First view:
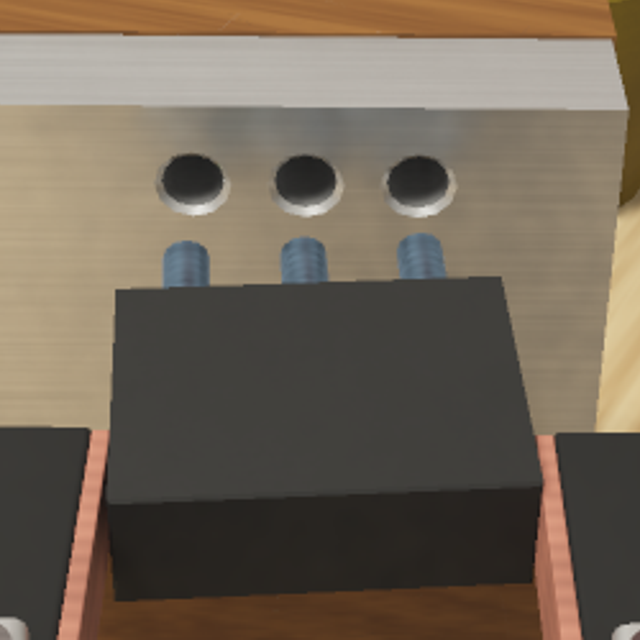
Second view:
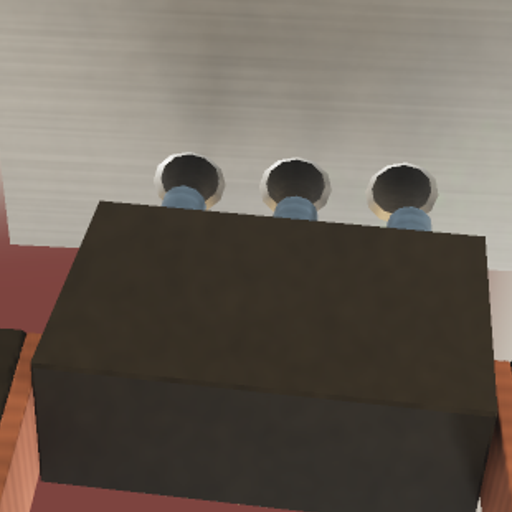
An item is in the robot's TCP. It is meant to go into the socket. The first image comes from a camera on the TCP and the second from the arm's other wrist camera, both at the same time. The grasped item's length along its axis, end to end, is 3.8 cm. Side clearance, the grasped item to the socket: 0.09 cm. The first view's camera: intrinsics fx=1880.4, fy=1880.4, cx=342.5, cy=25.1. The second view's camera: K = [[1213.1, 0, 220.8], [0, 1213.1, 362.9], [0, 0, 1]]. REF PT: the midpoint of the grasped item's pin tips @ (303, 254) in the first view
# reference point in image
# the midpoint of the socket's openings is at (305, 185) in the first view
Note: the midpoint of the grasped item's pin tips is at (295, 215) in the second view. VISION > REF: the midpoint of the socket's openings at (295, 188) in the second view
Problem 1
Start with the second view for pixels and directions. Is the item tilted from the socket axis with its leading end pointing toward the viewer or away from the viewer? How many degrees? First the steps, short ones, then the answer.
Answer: Leading end at (295, 215)
30 mm back along its center line: (266, 390)
If it were straight, that would be at (288, 409)
The difference has a component of 16.6 px toward the viewer
At about 8.39 px/mm, that's 16.6 / 8.39 = 2.0 mm
Its rear end leans asin(2.0 / 30) = 4° that way, so its leading end points away from the viewer
=> away, 4°
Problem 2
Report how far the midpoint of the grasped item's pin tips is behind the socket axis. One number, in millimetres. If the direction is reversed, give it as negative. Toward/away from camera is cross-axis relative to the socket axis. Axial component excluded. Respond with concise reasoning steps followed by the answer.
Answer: The second view: leading end at (295, 215), socket at (295, 188)
The first view: leading end at (303, 254), socket at (305, 185)
Let g be the gap along the axis, d the offset away from the second view's camera, and s the offset to the right in the second view
s ≈ 0.2 mm
In the second view it looks 2.9 mm out along the axis: 0.54 g + 0.84 d = 2.9
In the first view it looks 7.1 mm out along the axis: 0.58 g - 0.82 d + 0.04 s = 7.1
Solving: g = 9.0 mm, d = -2.3 mm
=> -2.3
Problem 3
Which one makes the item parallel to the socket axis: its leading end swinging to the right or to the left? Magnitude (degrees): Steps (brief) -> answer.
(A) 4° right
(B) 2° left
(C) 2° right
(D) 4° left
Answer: Leading end at (295, 215)
30 mm back along its center line: (266, 390)
If it were straight, that would be at (288, 409)
The difference has a component of 23.3 px to the left
At about 11.47 px/mm, that's 23.3 / 11.47 = 2.0 mm
Its rear end leans asin(2.0 / 30) = 4° that way, so its leading end points to the right
=> D
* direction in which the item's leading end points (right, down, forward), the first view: [-0.07, -0.56, 0.83]
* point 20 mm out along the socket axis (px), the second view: (291, 297)
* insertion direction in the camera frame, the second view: [0.07, -0.66, 0.75]
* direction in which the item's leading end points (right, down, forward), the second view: [0.13, -0.60, 0.79]
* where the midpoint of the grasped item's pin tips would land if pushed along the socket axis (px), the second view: (297, 170)
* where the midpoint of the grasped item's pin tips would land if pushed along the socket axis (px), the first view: (304, 203)
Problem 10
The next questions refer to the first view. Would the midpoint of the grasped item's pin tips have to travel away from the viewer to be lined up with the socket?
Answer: no
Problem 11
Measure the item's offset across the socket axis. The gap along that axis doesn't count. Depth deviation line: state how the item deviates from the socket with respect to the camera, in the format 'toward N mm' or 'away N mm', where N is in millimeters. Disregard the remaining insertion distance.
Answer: away 2.3 mm
